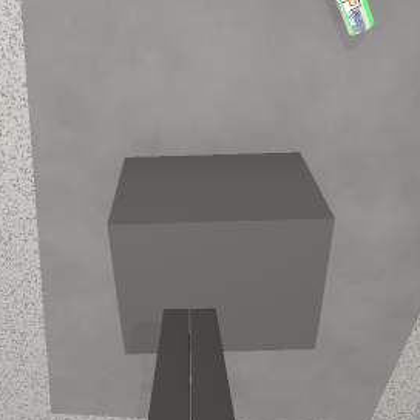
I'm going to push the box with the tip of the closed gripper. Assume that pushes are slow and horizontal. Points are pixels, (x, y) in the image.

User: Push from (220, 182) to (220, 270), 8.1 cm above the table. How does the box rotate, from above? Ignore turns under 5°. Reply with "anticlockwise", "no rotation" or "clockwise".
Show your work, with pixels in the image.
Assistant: In the image, it goes mostly down.
The center of mass is at (215, 249). Projected to the push's height, it's at (219, 282).
The push's line passes through the center of mass.
Pushing down, through the center of mass, slides it with almost no turn.
Answer: no rotation
